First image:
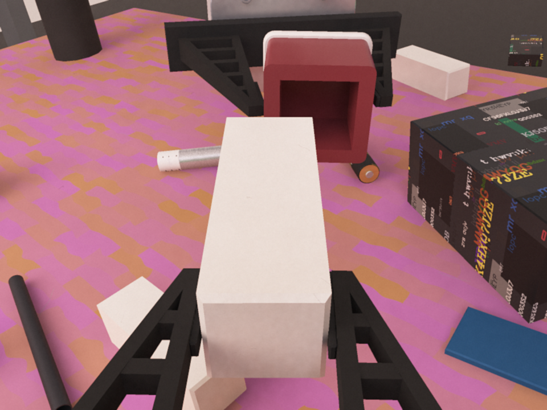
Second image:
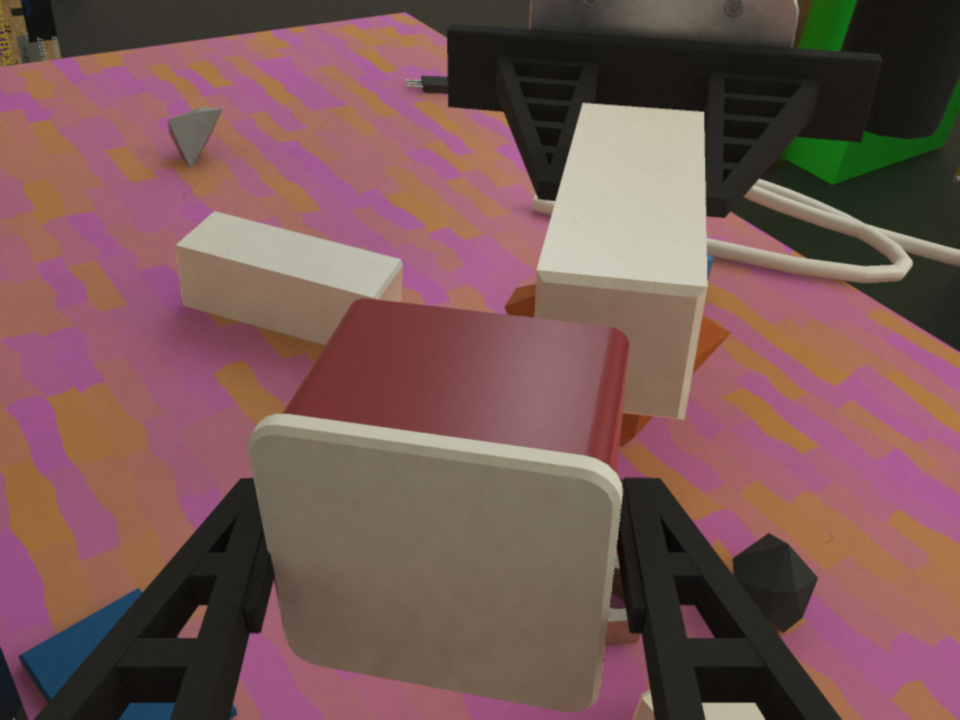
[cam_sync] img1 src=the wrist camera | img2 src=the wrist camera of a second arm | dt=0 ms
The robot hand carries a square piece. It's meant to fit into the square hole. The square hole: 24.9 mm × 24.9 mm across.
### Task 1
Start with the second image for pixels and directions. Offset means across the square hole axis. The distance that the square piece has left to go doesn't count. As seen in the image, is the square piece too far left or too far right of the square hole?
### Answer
Too far right
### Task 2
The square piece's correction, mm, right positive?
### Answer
-14.6 mm
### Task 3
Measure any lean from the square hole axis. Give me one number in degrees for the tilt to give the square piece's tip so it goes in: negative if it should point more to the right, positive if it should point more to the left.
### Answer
+2°
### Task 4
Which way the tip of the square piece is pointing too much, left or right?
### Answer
It points too much to the right.
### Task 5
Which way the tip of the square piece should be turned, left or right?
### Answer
It should be turned to the left.
